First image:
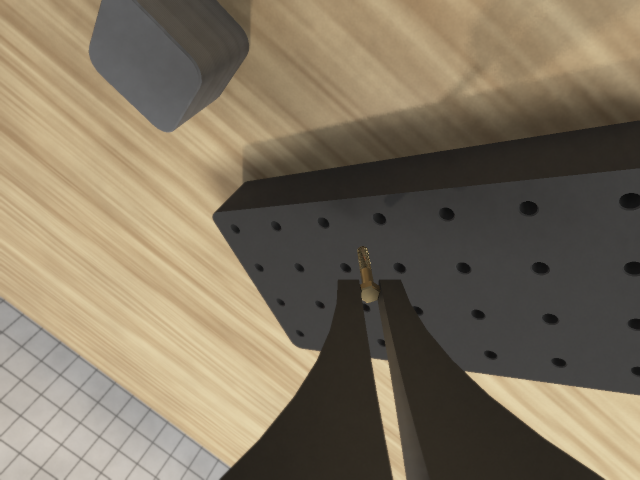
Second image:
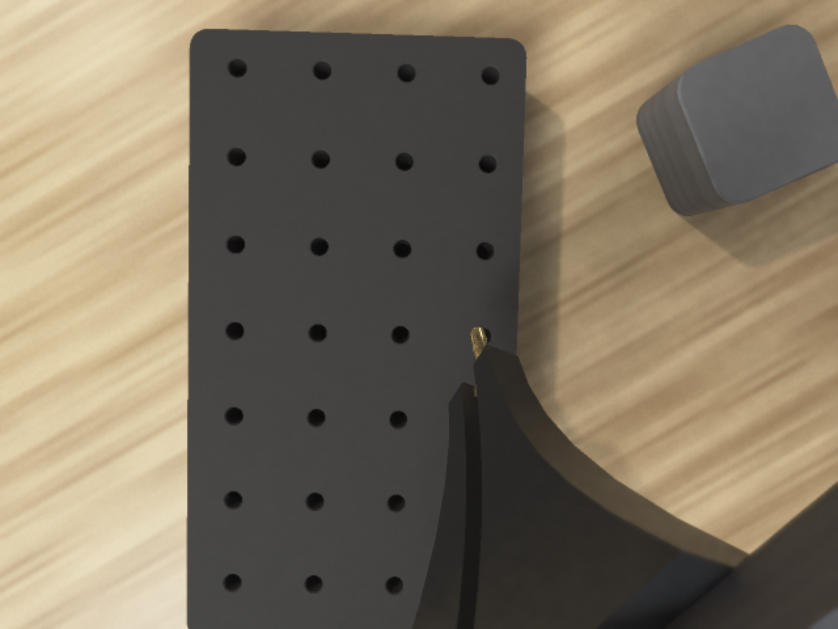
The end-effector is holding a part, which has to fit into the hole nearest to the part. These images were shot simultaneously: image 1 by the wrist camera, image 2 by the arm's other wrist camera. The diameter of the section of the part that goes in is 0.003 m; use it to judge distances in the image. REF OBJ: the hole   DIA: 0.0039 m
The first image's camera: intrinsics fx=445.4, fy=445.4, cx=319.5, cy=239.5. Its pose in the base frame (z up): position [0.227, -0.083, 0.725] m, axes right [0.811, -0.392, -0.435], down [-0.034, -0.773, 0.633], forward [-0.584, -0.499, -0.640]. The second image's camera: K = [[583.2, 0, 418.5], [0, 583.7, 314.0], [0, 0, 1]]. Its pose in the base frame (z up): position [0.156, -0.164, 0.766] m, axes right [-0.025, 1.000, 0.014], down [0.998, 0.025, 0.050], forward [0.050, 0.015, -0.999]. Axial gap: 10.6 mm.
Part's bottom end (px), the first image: (362, 250)
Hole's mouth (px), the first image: (379, 219)
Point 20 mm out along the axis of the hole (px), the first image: (351, 266)
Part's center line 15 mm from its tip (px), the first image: (368, 284)
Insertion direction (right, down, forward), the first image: [0.43, -0.63, 0.64]
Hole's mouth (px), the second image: (483, 336)
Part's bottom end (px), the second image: (477, 332)
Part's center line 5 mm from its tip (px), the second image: (480, 346)
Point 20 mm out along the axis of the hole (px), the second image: (495, 345)
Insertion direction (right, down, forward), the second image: [-0.01, -0.05, 1.00]
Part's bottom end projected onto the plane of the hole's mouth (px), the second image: (472, 328)
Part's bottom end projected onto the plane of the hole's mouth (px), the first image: (376, 226)
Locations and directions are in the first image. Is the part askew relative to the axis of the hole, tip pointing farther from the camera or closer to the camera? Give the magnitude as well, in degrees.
Farther, 21 degrees
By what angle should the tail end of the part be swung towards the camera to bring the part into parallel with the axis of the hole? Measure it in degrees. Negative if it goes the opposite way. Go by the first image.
-21
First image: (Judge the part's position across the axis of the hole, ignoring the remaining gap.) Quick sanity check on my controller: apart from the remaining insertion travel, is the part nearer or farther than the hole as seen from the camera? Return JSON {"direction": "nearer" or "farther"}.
{"direction": "farther"}
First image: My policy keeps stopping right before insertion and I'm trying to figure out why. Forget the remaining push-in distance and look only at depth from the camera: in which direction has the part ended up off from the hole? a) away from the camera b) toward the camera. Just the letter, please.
a
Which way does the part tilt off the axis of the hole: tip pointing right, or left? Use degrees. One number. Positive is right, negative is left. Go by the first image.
-21
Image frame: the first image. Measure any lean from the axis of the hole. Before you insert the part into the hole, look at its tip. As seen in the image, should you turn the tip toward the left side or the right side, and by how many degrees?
The right side, 21 degrees
